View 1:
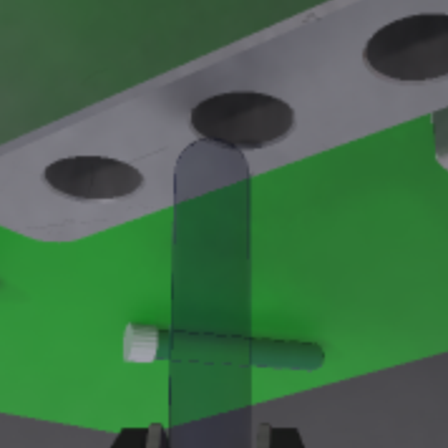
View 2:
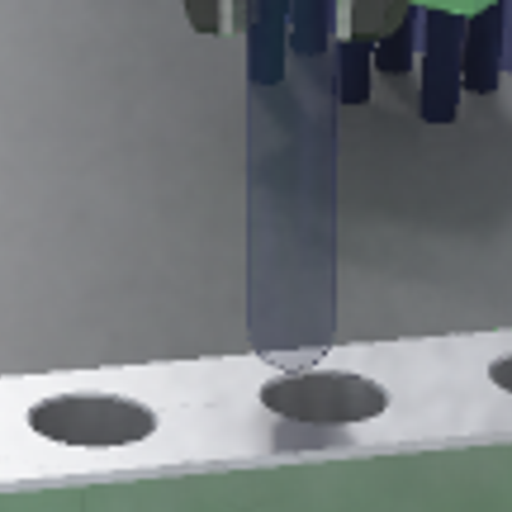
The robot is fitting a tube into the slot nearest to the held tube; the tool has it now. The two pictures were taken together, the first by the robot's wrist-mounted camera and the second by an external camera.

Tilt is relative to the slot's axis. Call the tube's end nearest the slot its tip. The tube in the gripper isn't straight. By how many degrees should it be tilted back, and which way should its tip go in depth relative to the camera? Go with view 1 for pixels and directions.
5°, tip away from the camera

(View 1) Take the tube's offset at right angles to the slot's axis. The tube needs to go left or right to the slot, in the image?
Right

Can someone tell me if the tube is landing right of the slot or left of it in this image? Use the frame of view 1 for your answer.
It's landing left of it.

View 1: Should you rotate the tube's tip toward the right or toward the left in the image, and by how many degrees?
Toward the left, 2°

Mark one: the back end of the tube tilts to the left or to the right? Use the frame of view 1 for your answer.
left
